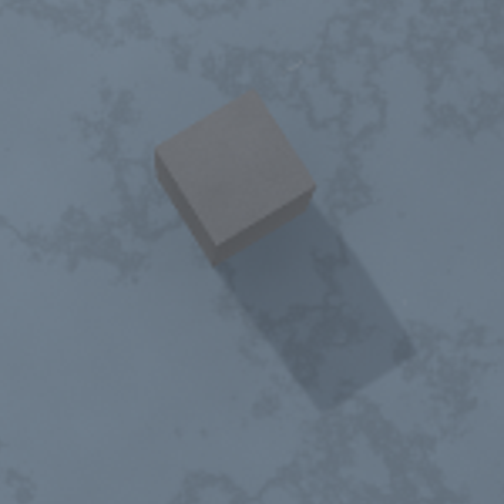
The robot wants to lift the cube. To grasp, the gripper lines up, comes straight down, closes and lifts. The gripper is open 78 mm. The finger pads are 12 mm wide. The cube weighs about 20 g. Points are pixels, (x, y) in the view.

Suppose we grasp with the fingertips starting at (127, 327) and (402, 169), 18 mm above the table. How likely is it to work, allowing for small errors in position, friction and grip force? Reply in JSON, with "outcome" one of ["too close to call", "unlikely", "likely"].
{"outcome": "too close to call"}
